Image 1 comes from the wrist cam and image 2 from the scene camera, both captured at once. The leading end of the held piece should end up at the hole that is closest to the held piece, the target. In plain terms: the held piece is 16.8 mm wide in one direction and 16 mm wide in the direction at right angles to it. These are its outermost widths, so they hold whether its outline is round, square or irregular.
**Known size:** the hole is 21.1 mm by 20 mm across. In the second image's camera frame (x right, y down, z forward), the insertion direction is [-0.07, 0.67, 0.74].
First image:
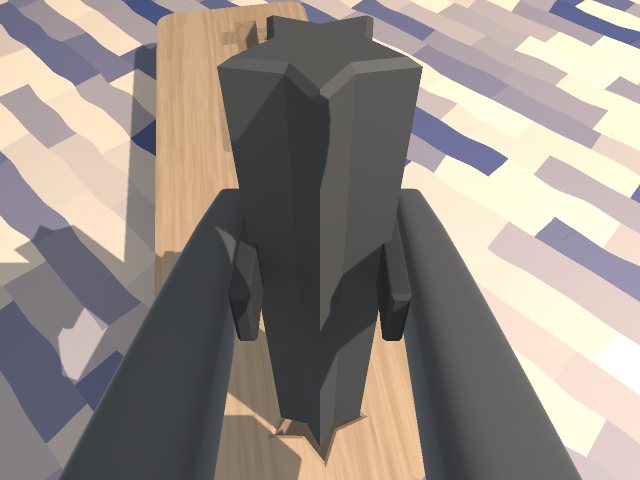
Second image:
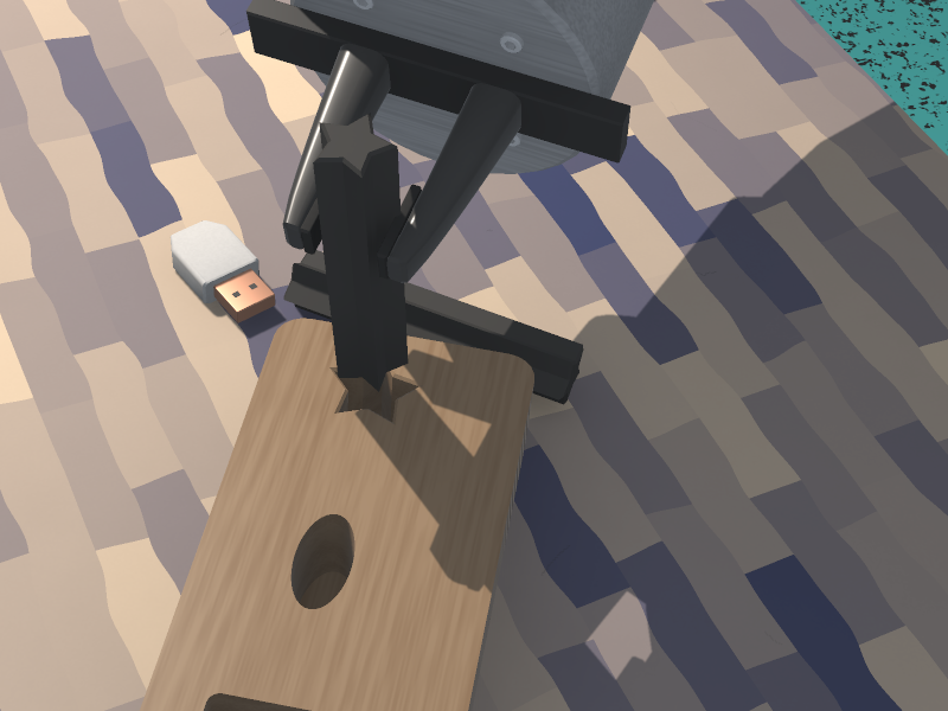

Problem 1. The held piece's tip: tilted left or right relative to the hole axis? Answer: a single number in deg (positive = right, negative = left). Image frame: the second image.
+4

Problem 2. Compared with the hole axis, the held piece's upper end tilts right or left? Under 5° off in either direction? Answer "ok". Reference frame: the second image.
ok

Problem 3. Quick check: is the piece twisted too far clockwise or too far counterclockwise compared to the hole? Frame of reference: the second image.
clockwise

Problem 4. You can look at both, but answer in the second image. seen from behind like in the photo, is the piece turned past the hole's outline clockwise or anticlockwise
clockwise

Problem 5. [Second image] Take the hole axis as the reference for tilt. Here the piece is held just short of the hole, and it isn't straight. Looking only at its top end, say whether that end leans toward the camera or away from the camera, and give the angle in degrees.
Toward the camera, 9°

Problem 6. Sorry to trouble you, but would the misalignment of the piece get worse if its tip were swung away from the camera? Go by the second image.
Yes

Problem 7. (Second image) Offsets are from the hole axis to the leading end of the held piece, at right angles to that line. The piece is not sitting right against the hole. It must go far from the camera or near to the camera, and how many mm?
Near to the camera, by 1 mm.

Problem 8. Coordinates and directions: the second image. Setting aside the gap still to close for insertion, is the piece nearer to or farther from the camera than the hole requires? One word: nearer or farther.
farther
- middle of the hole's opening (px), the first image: (315, 410)
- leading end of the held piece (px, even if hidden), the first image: (320, 406)
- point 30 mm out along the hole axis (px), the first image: (313, 374)
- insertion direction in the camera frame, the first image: [0.00, 0.54, 0.84]
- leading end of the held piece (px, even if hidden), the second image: (370, 362)
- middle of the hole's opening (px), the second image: (373, 387)
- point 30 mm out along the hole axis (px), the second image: (376, 301)
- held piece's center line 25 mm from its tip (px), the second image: (365, 302)
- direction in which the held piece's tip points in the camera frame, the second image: [-0.01, 0.55, 0.84]
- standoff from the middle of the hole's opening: 0.008 m
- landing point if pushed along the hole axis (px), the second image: (370, 384)
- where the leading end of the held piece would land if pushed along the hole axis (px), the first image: (320, 413)
